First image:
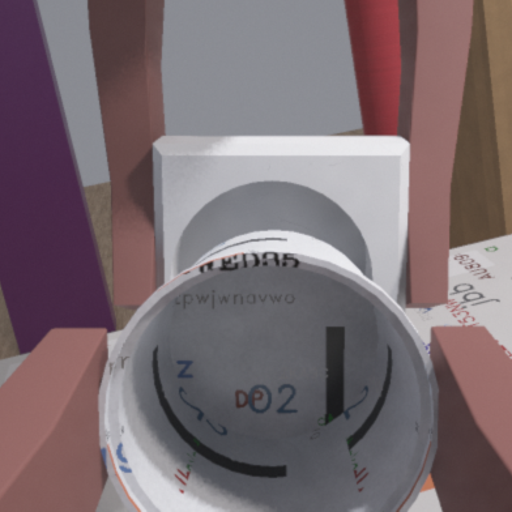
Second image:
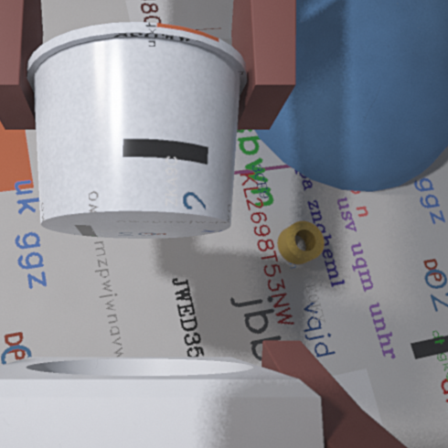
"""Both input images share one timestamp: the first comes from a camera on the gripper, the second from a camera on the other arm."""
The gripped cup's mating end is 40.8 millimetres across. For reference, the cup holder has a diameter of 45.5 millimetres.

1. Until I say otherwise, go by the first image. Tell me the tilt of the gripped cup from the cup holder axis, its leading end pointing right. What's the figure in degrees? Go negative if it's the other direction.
1
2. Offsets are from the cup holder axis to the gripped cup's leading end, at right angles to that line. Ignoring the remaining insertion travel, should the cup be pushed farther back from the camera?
No.
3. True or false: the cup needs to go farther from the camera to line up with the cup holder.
False
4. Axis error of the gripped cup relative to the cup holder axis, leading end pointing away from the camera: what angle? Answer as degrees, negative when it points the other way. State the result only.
2
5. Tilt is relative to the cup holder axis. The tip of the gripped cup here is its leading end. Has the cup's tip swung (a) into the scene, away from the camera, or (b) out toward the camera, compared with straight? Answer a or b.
a
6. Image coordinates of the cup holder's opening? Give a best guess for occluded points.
(272, 280)
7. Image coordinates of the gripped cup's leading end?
(274, 337)
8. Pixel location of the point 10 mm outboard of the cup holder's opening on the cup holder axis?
(271, 294)
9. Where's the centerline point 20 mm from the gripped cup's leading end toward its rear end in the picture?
(271, 380)
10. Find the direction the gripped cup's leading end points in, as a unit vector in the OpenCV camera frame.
[-0.02, -0.11, 0.99]
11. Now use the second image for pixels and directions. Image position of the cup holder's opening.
(139, 365)
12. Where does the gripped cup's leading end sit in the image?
(135, 227)
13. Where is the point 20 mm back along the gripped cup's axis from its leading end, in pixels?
(136, 138)
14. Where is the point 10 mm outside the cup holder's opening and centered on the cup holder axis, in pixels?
(139, 315)
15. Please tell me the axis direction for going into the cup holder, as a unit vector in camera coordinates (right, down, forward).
[0.00, 0.98, -0.18]
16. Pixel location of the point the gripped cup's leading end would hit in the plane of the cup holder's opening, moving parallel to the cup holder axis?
(135, 364)
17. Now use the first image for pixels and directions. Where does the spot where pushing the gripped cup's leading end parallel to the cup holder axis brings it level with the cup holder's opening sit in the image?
(275, 287)
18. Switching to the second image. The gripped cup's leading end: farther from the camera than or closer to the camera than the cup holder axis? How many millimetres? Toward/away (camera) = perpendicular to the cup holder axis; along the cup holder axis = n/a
2 mm farther
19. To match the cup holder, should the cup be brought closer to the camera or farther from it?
Closer
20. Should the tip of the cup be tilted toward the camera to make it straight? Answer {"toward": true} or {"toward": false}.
{"toward": true}
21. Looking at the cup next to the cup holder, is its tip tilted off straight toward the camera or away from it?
Its tip is tilted off away from the camera.
